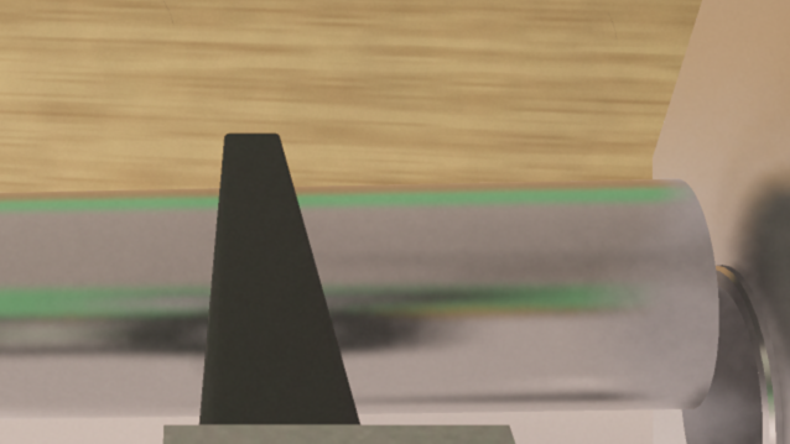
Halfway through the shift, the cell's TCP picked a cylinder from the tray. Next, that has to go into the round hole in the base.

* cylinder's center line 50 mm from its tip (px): [183, 301]
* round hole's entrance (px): [718, 402]

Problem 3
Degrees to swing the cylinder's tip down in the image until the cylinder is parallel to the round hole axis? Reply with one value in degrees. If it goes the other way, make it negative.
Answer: 1
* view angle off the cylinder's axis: 74 degrees

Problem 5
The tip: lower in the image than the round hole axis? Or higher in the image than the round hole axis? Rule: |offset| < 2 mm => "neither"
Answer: higher

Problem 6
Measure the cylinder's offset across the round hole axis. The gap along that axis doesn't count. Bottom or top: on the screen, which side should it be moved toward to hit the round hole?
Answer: bottom
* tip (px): [681, 292]

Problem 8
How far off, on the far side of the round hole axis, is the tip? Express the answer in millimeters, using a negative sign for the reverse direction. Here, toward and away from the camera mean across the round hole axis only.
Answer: -2.4

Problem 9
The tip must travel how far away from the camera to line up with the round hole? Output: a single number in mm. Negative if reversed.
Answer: 2.4
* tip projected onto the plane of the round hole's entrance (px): [719, 292]
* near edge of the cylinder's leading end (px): [717, 287]
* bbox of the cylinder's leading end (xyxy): [649, 178, 718, 409]

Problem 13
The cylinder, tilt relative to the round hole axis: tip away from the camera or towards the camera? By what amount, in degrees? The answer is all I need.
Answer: towards, 1 degree
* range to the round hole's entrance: 15.5 cm
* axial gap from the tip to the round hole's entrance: 3.8 mm
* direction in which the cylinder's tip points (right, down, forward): [1.00, -0.02, -0.03]
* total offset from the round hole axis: 11.2 mm
